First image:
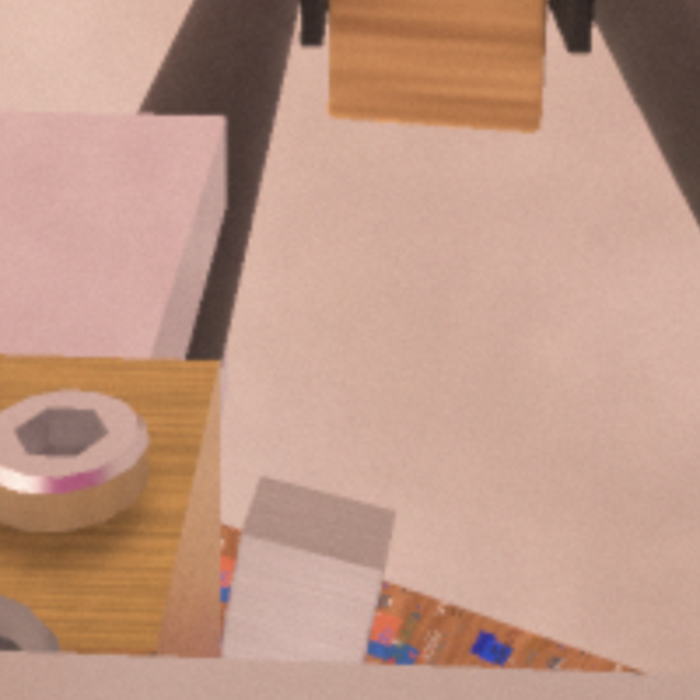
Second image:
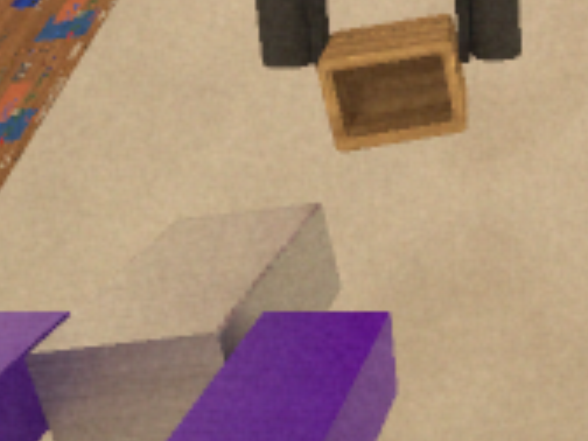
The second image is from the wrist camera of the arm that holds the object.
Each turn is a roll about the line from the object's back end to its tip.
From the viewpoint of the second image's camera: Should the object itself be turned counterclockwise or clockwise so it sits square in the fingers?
clockwise
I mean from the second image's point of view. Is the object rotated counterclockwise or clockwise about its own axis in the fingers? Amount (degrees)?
7° counterclockwise
